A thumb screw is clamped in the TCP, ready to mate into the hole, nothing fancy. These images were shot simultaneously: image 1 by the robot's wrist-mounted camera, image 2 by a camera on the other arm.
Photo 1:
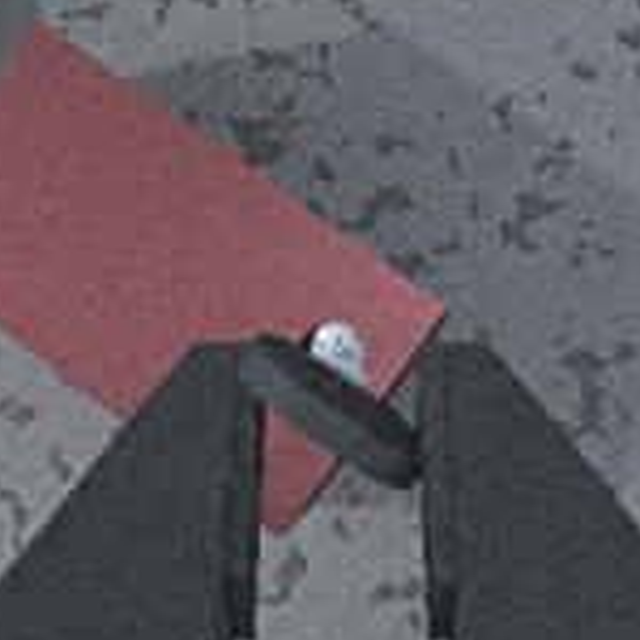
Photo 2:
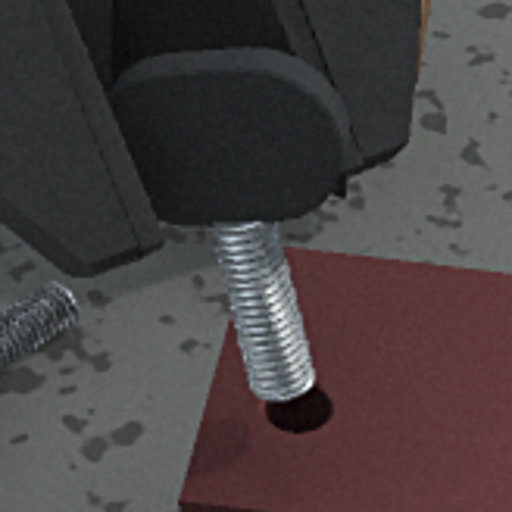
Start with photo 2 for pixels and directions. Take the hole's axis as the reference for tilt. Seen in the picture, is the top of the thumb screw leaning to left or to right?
left
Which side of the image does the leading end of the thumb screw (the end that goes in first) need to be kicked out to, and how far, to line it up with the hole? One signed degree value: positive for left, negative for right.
11°
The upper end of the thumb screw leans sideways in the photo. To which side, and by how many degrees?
Left, 11°
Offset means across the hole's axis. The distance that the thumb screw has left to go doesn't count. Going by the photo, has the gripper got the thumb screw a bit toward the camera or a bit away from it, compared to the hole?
A bit toward the camera, 1.4 mm.
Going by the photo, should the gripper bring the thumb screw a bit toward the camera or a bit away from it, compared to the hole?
A bit away from the camera, 1.4 mm.
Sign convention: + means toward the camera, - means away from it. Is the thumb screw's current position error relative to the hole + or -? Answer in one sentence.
The error is +.
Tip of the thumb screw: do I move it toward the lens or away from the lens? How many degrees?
Away from the lens, 11°
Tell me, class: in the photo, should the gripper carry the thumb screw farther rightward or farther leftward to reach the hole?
It should carry it farther rightward.
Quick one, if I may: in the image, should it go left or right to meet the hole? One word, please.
right
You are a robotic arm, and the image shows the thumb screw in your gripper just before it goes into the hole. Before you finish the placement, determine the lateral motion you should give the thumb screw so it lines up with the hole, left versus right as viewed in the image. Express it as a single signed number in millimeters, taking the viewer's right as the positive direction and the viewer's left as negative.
+1.3 mm
